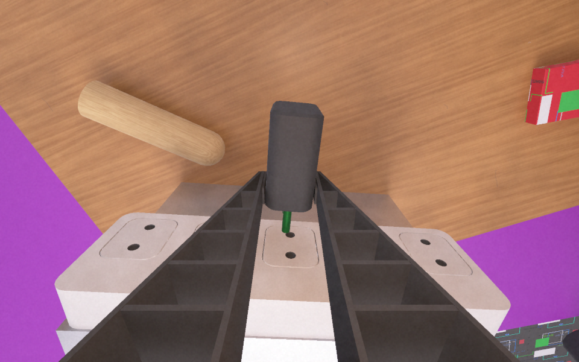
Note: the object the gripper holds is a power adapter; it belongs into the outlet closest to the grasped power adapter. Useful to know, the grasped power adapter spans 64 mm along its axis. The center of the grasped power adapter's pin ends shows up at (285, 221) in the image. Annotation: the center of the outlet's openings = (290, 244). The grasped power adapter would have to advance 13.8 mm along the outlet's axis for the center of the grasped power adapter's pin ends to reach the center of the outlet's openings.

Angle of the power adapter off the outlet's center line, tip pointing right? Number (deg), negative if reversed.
-1

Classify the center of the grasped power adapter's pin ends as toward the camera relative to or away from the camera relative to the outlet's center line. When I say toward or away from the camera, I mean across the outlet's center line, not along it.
away

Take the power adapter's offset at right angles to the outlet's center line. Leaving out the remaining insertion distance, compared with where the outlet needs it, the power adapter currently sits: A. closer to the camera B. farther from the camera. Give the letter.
B

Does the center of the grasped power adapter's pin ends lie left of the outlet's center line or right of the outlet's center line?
left

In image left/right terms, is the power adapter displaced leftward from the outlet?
Yes

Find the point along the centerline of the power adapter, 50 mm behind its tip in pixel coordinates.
(294, 135)

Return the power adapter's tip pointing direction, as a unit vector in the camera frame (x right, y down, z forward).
[-0.09, 0.91, 0.40]

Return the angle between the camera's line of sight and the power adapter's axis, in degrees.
58 deg

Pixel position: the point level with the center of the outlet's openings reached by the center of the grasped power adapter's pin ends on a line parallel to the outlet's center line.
(284, 241)

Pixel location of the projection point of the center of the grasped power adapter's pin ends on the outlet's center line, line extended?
(292, 224)
